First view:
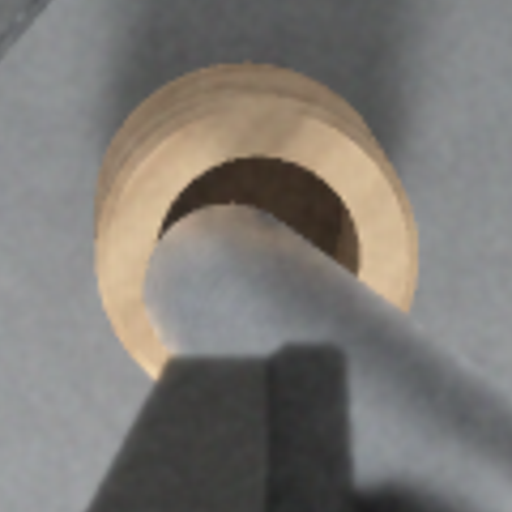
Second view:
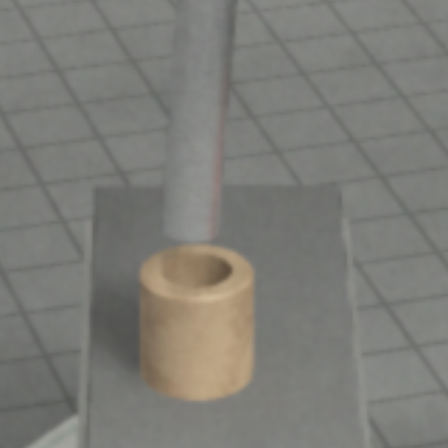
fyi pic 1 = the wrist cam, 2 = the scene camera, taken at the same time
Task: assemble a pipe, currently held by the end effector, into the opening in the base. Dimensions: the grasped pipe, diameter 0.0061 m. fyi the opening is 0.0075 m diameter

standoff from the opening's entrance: 5 mm
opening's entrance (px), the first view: (258, 258)
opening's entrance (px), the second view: (196, 270)
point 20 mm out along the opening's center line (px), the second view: (196, 95)
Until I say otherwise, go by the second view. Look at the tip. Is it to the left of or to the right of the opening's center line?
left
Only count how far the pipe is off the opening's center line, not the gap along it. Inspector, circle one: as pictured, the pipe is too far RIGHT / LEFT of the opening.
Left
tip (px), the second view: (189, 229)
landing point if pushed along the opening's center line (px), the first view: (223, 267)
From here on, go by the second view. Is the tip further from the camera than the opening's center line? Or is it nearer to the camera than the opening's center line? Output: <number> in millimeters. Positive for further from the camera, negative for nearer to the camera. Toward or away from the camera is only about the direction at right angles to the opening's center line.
-1
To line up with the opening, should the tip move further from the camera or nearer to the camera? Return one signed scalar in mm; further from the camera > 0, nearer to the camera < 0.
1
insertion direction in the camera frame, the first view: [-0.10, -0.21, 0.97]
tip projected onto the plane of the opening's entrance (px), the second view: (189, 275)
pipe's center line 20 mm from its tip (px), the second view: (203, 46)
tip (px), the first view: (228, 289)
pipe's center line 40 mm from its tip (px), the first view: (453, 490)
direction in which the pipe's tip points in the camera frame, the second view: [-0.07, 0.91, 0.42]
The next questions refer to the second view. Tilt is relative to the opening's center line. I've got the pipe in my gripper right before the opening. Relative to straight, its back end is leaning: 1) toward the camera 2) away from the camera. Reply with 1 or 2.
2
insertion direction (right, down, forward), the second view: [0.00, 0.87, 0.50]
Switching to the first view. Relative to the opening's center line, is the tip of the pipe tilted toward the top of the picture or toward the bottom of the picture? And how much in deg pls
down, 0.9 deg
